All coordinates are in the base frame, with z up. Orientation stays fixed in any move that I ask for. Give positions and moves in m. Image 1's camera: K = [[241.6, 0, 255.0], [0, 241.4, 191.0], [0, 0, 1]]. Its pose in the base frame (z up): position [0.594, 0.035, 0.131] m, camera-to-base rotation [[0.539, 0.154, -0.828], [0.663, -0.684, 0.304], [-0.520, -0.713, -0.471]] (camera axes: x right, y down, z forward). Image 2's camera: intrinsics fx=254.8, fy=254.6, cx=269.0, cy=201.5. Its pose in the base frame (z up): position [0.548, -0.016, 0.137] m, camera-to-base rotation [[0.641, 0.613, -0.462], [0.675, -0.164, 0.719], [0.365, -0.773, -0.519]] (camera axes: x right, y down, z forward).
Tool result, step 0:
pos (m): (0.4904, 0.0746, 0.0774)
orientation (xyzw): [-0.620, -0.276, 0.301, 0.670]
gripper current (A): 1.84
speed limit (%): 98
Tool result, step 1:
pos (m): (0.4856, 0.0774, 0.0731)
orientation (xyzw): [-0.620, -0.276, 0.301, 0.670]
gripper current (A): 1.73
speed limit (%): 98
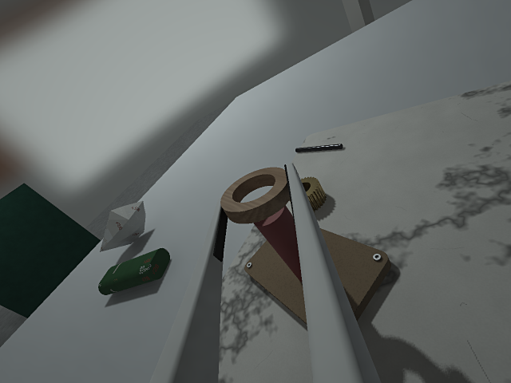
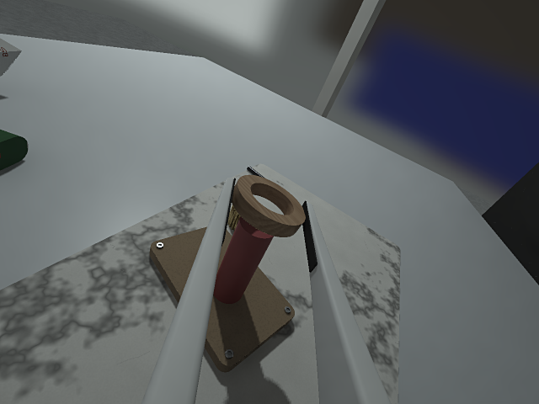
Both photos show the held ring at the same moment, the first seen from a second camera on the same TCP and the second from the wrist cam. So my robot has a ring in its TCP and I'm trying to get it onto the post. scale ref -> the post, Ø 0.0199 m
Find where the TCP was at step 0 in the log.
(0.4904, 0.0746, 0.0774)

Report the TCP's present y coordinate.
0.0774

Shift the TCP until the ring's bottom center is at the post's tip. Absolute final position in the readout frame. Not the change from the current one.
(0.4858, 0.0771, 0.0638)

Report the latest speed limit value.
98%

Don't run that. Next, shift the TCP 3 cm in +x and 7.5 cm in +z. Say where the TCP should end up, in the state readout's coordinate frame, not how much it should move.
(0.5156, 0.0774, 0.1481)
